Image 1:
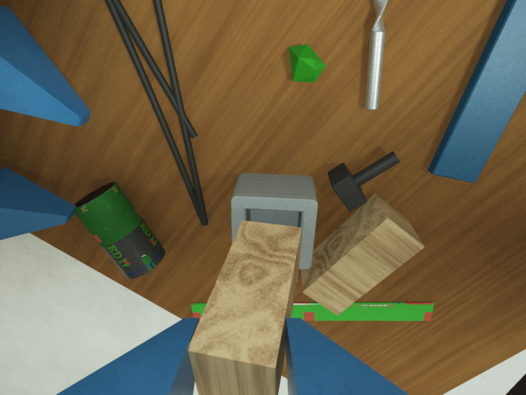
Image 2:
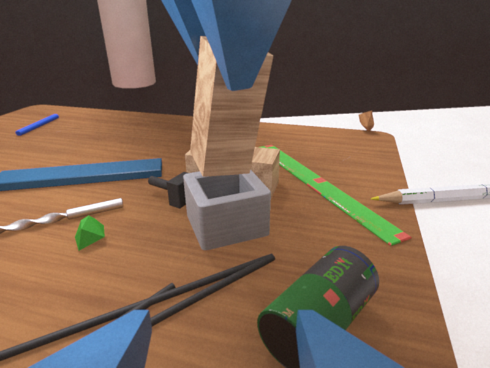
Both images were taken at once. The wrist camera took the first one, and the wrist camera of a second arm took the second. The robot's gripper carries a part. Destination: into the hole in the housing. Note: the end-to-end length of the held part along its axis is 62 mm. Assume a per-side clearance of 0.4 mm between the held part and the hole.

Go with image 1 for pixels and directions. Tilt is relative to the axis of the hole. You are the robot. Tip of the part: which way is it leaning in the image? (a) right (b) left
a
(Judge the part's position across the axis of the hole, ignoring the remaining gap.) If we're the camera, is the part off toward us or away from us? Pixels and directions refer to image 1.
toward us
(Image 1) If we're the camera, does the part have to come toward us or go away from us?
away from us
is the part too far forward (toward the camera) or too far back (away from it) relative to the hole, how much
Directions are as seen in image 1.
too far forward, 3.0 mm
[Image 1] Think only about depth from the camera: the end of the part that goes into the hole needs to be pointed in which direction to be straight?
Away from the camera
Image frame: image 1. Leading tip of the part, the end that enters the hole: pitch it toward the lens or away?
Away
